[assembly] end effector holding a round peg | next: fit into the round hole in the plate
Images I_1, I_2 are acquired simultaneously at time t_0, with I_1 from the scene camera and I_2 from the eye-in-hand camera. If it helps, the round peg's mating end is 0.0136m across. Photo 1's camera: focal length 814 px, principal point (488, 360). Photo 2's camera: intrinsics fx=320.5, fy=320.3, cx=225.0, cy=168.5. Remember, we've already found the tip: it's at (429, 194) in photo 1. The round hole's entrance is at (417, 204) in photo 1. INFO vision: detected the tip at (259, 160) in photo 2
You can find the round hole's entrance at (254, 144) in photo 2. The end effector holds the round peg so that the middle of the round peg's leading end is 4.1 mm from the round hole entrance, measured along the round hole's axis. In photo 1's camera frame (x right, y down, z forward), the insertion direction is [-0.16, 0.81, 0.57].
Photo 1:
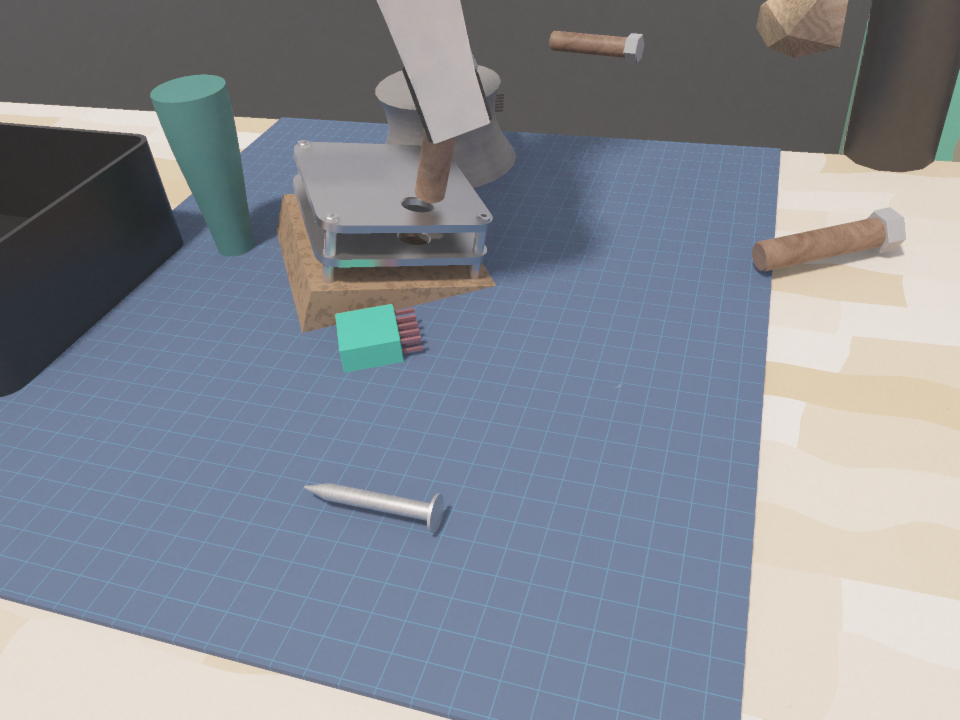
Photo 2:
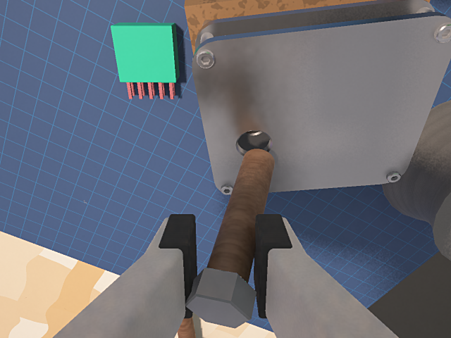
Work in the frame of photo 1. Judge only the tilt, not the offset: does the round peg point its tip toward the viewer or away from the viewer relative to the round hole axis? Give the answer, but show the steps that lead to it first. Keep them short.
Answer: Tip at (429, 194)
20 mm back along its center line: (436, 157)
If it were straight, that would be at (435, 151)
The difference has a component of 4.4 px toward the viewer
At about 0.87 px/mm, that's 4.4 / 0.87 = 5.1 mm
Its tail end leans asin(5.1 / 20) = 15° that way, so its tip points away from the viewer
Answer: Away
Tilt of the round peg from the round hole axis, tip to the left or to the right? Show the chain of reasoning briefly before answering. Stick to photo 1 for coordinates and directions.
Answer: Tip at (429, 194)
20 mm back along its center line: (436, 157)
If it were straight, that would be at (435, 151)
The difference has a component of 1.7 px to the right
At about 2.34 px/mm, that's 1.7 / 2.34 = 0.7 mm
Its tail end leans asin(0.7 / 20) = 2° that way, so its tip points to the left
Answer: Left
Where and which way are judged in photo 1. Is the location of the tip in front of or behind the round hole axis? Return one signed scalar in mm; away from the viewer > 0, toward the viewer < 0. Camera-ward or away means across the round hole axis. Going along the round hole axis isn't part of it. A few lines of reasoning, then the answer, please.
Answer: Photo 1: tip at (429, 194), round hole at (417, 204)
Photo 2: tip at (259, 160), round hole at (254, 144)
Let g be the gap along the axis, d the offset away from photo 1's camera, and s the offset to the right in photo 1
s ≈ 4.7 mm
In photo 1 it looks 5.1 mm out along the axis: 0.91 g + 0.42 d = 5.1
In photo 2 it looks 1.6 mm across the axis (right is positive): 0.95 d - 0.33 s = 1.6
Solving: g = 4.1 mm, d = 3.3 mm
Answer: 3.3
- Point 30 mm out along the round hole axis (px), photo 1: (425, 139)
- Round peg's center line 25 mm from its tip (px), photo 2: (247, 203)
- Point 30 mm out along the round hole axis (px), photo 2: (259, 198)
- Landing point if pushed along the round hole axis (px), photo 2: (258, 153)
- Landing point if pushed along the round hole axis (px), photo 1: (428, 202)
